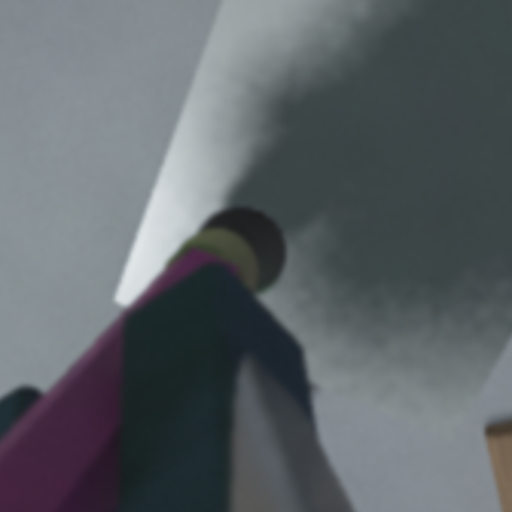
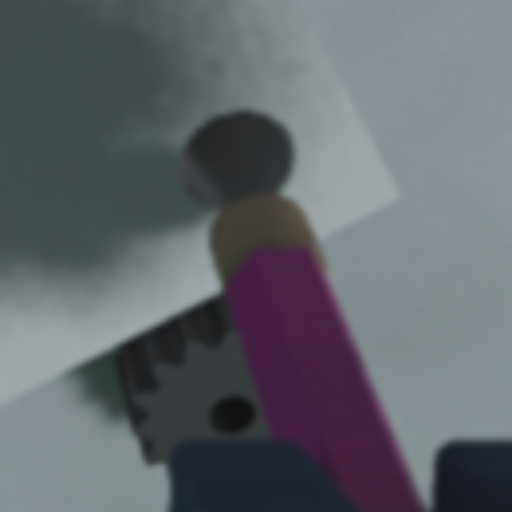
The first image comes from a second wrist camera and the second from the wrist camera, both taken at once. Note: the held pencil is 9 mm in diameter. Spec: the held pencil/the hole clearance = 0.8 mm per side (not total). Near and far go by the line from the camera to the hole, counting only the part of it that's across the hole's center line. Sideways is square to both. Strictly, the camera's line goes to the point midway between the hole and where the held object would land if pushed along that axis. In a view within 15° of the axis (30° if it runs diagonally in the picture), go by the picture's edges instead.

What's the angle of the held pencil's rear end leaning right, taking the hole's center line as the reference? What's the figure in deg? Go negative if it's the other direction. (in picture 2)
-3
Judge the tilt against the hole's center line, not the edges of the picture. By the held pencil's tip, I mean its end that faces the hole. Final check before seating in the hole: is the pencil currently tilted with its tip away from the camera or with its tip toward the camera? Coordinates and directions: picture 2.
It is tilted with its tip 5° toward the camera.
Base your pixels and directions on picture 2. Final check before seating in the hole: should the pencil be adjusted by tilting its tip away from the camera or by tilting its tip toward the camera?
It should be adjusted by tilting its tip 5° away from the camera.
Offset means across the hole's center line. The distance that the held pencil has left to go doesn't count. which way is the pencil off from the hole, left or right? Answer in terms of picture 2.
left
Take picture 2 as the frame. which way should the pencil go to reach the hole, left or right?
right
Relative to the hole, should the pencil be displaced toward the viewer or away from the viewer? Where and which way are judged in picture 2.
Toward the viewer
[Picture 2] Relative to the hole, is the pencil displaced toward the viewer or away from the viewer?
Away from the viewer
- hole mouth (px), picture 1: (240, 253)
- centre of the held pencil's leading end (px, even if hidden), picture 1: (218, 267)
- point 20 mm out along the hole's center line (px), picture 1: (213, 319)
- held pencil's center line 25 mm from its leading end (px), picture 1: (158, 344)
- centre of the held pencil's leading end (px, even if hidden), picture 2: (256, 229)
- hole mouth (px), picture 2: (237, 163)
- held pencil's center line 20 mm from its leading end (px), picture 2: (308, 370)
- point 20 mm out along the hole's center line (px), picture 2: (287, 267)
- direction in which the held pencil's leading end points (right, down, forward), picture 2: [0.00, -0.57, 0.82]
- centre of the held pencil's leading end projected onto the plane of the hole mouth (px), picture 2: (234, 182)
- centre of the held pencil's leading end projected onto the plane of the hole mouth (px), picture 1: (231, 239)
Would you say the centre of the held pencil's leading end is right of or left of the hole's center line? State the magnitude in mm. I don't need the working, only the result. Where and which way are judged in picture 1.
1.6 mm left
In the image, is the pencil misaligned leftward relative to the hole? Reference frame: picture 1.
Yes
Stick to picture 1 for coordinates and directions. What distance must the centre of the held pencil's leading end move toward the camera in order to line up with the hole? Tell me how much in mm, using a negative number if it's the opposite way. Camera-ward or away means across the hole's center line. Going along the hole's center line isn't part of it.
-1.1
